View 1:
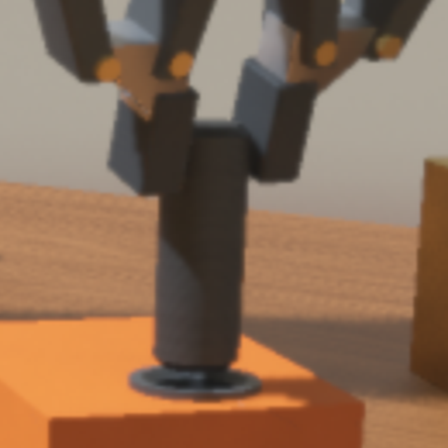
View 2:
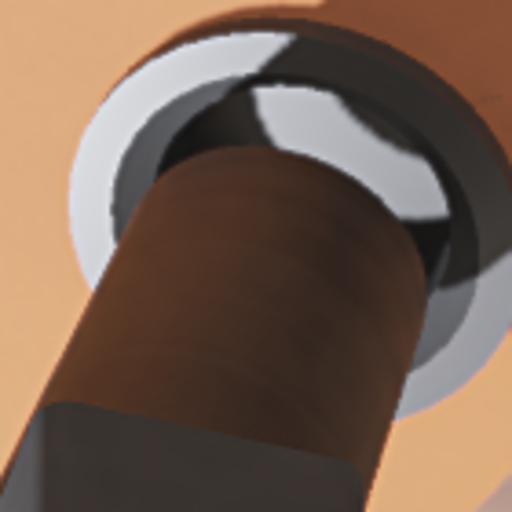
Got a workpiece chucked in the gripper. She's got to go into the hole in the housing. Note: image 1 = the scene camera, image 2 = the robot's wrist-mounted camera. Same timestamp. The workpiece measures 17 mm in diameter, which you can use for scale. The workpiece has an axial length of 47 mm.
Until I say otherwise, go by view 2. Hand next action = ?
It's lined up and straight, so push it straight in.
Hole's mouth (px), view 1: (195, 378)
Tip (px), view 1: (195, 366)
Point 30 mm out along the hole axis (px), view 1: (202, 225)
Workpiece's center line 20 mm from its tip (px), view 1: (200, 264)
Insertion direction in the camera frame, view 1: [-0.02, 0.96, 0.28]
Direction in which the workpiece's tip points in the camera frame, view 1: [-0.02, 0.96, 0.28]
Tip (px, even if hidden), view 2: (281, 260)
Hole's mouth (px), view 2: (291, 238)
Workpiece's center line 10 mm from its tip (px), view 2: (239, 363)
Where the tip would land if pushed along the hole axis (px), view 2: (290, 237)
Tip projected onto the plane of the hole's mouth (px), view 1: (194, 378)
